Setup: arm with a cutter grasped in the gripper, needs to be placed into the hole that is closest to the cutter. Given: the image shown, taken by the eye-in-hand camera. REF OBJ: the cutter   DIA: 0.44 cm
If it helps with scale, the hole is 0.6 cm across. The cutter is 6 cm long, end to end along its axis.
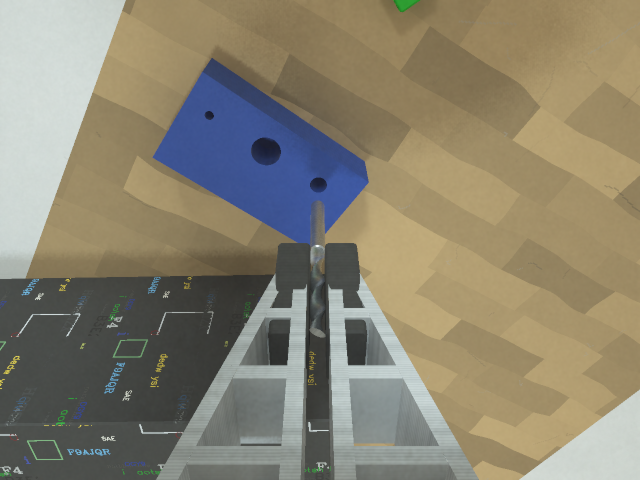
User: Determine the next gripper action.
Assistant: It's lined up and straight, so push it straight in.
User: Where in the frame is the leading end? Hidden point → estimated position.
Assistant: (317, 205)
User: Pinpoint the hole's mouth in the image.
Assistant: (318, 185)
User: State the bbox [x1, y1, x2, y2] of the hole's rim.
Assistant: [309, 177, 326, 192]
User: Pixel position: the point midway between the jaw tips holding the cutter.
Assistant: (317, 265)
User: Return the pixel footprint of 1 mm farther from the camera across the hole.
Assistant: 2.5
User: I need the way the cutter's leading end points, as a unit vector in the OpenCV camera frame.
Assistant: [0.00, -0.54, 0.84]
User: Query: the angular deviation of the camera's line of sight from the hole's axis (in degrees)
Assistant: 27
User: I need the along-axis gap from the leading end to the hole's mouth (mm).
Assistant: 15.8
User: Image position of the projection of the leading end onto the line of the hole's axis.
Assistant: (318, 206)
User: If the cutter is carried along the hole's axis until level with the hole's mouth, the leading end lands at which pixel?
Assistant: (317, 184)
